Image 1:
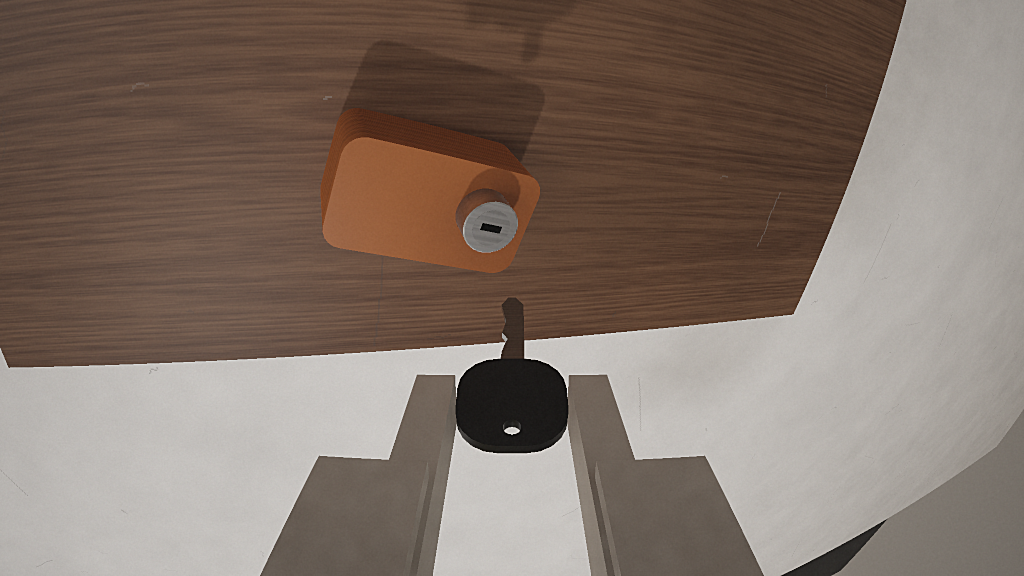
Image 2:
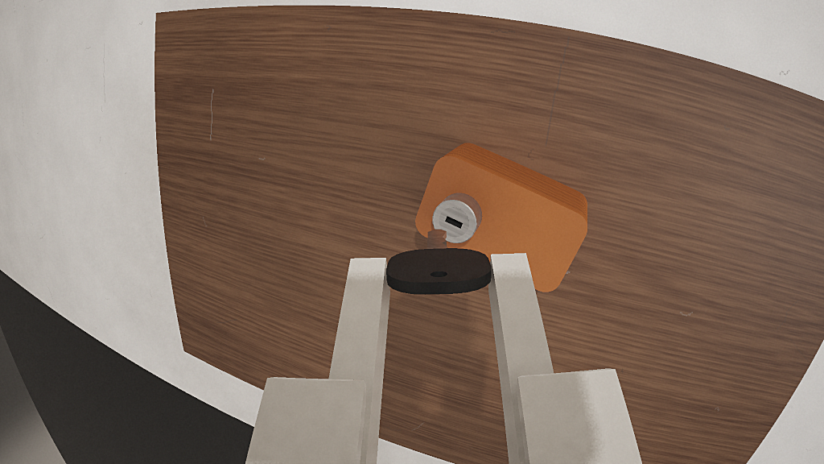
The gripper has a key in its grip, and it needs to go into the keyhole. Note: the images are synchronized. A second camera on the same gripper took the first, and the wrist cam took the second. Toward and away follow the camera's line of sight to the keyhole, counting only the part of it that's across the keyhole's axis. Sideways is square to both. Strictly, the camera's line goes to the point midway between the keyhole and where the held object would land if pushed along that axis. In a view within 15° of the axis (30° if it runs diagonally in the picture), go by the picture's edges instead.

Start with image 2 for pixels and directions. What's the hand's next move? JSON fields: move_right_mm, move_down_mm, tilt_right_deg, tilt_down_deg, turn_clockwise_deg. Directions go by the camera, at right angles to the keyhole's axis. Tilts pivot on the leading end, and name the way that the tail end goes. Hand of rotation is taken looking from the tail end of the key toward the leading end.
{"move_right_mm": -2.3, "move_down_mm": 6.8, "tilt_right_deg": -18, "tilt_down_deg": 6, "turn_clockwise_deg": 23}
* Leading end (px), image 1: (511, 299)
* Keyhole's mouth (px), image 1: (491, 228)
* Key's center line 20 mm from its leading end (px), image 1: (511, 353)
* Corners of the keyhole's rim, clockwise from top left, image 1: (482, 222), (502, 226), (499, 233), (479, 229)
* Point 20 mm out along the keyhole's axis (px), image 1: (511, 261)
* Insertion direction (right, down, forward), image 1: [-0.31, -0.55, 0.78]
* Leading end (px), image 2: (437, 232)
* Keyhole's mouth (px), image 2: (453, 222)
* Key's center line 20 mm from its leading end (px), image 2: (438, 250)
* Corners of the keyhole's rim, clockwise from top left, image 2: (447, 215), (462, 223), (460, 228), (445, 221)
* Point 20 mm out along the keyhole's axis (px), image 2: (438, 240)
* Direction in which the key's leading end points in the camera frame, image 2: [0.05, -0.26, 0.97]
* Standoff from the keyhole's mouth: 28.8 mm
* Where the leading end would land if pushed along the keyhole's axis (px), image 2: (460, 206)
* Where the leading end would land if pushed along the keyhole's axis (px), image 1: (483, 248)
